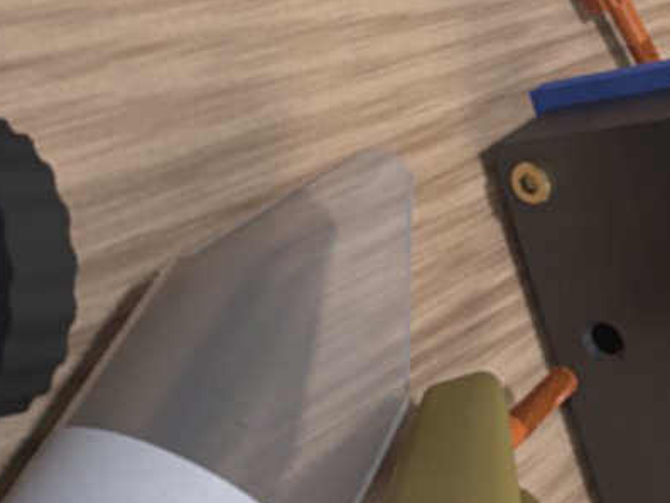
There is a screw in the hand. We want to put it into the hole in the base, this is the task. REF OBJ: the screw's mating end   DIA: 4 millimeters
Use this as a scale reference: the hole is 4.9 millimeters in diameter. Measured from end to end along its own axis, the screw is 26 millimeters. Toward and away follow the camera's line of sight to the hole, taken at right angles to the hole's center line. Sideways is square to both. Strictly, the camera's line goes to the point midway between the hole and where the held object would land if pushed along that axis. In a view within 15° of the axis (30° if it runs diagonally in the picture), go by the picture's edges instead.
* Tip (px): [563, 379]
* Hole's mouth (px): [603, 342]
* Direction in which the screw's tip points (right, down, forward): [0.55, -0.38, 0.74]
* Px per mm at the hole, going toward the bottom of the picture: 7.4
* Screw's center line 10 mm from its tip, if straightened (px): [524, 418]
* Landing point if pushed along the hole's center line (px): [601, 341]
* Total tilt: 0 degrees
